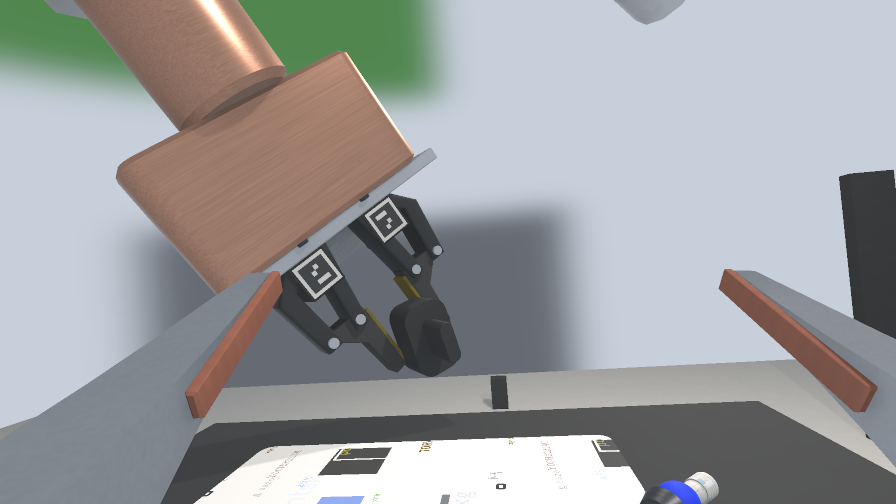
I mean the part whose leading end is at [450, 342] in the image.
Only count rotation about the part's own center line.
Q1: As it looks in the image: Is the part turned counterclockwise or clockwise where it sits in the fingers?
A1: Clockwise

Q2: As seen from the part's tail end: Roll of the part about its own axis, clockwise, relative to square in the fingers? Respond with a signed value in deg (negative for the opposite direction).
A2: -17

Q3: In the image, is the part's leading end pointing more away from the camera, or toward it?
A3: Toward

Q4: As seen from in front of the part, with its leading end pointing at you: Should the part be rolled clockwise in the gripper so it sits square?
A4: No
